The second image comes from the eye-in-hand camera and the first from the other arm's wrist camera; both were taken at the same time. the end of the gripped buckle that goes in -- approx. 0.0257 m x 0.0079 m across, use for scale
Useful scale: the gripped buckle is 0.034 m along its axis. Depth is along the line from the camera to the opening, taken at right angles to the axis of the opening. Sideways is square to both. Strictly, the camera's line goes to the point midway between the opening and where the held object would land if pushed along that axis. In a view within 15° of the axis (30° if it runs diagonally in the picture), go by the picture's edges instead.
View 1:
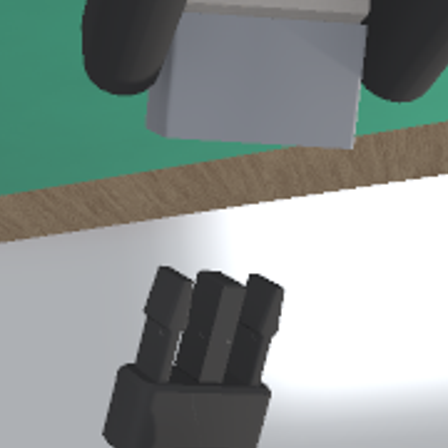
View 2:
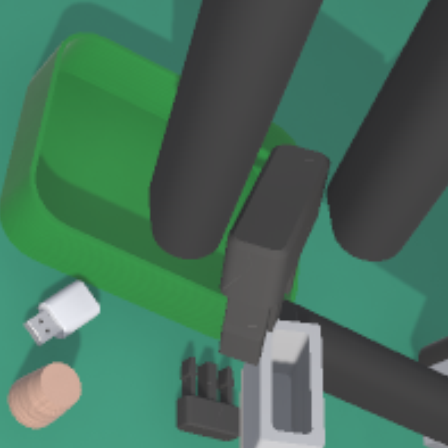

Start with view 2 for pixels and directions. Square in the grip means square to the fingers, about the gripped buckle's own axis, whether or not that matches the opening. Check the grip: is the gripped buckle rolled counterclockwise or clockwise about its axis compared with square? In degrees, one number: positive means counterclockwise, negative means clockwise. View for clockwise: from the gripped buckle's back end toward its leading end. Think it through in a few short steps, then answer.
Across its leading end, its midline runs from (237, 312) to (275, 325)
Square in the fingers, that would run from (236, 319) to (276, 318)
So it's rolled about 28° clockwise
Answer: -28
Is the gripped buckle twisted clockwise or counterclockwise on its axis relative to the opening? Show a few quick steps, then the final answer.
Across its leading end, its midline runs from (237, 312) to (275, 325)
Matched to the opening, that would run from (236, 317) to (276, 320)
So it's rolled about 19° clockwise
Answer: clockwise
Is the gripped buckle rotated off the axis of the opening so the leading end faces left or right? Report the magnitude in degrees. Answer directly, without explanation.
right, 6°
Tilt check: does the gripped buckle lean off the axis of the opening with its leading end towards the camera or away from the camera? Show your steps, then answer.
Leading end at (256, 319)
30 mm back along its center line: (277, 211)
If it were straight, that would be at (289, 228)
The difference has a component of 13.2 px away from the camera
At about 4.31 px/mm, that's 13.2 / 4.31 = 3.1 mm
Its back end leans asin(3.1 / 30) = 6° that way, so its leading end points towards the camera
Answer: towards
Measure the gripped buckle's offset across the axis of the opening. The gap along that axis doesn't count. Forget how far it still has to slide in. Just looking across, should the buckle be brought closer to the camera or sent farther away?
farther away
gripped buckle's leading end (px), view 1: (222, 277)
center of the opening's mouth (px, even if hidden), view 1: (246, 138)
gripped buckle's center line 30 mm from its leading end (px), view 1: (183, 429)
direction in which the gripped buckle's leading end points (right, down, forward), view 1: [0.20, -0.96, -0.17]
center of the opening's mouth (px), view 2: (291, 380)
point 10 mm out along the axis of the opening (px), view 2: (301, 357)
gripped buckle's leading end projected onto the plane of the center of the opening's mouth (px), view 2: (232, 384)
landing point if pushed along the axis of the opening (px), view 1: (237, 129)
